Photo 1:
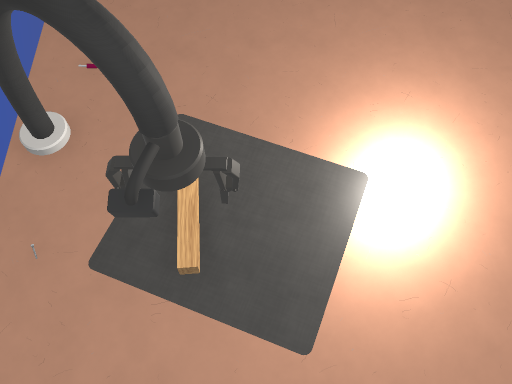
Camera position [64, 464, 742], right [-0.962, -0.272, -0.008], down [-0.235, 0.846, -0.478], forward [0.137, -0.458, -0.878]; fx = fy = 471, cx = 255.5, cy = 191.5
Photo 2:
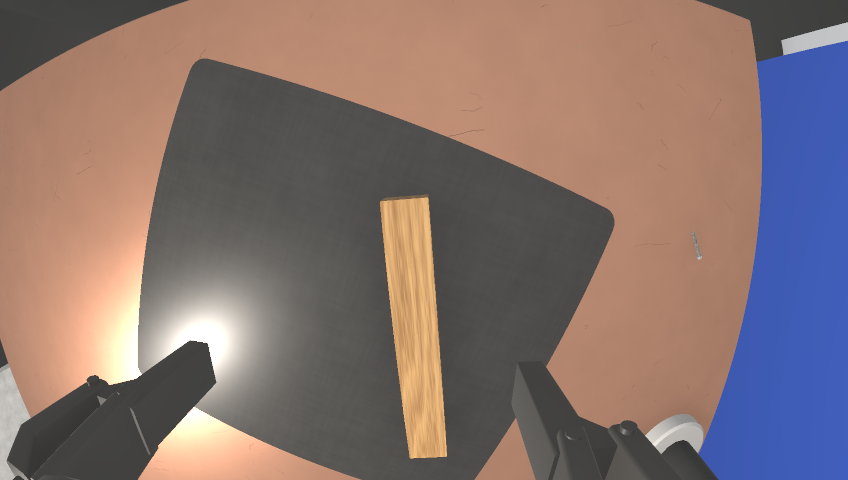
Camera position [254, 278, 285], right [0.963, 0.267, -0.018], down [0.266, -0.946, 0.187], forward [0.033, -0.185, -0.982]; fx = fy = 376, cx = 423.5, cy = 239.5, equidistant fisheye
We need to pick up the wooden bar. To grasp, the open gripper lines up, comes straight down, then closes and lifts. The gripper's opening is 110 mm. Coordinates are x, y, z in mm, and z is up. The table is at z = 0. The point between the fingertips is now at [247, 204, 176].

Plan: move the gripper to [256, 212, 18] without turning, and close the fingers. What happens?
It's held firmly, and lifts cleanly.

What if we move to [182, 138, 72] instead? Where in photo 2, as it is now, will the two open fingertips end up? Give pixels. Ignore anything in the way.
[203, 339] and [348, 354]

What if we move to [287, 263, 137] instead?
[361, 224] and [620, 231]

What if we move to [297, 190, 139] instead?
[348, 383] and [581, 382]

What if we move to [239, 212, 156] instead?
[219, 317] and [489, 332]

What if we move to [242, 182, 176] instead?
[200, 401] and [477, 428]

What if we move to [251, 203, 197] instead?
[191, 397] and [535, 424]

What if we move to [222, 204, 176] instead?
[161, 340] and [443, 369]
